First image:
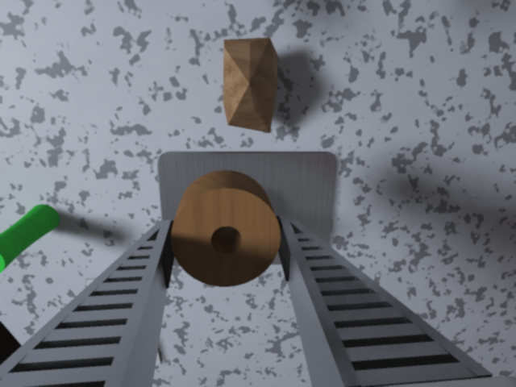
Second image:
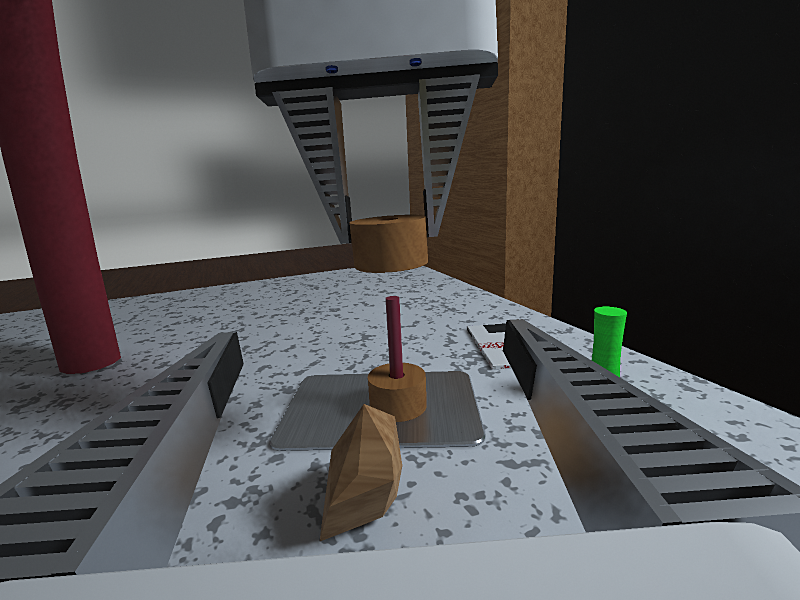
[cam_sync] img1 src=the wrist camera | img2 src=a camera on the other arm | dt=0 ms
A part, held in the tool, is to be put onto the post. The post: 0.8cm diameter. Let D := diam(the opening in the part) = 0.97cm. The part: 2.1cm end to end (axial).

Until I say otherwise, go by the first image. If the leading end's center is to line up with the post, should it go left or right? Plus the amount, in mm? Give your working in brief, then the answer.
Leading end at (225, 214), post at (233, 259)
Gap along the axis ≈ 26.6 mm
Pushed straight on, it lands at (226, 191)
Its miss has a component of 7.3 px left
Scale that way ≈ 2.16 px/mm
Offset = 7.3 / 2.16 = 3.4 mm
Final answer: right, 3.4 mm

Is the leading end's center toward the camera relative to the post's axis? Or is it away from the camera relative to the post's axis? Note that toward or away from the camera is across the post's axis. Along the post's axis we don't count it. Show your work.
The first image: leading end at (225, 214), post at (233, 259)
The second image: leading end at (391, 264), post at (392, 297)
Let g be the gap along the axis, d the offset away from the first image's camera, and s the offset to the right in the first image
s ≈ -3.4 mm
In the first image it looks -16.4 mm out along the axis: 0.5 g + 0.86 d + 0.02 s = -16.4
In the second image it looks 15.8 mm out along the axis: 0.96 g + 0.28 d + 0.02 s = 15.8
Solving: g = 26.6 mm, d = -34.4 mm
Final answer: toward
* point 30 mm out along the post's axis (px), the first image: (233, 297)
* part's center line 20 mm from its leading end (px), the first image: (226, 238)
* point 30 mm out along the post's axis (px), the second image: (389, 245)
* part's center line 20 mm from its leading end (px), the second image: (387, 221)
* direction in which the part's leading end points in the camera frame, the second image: [0.08, 0.96, 0.27]
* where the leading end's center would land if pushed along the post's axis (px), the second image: (394, 317)
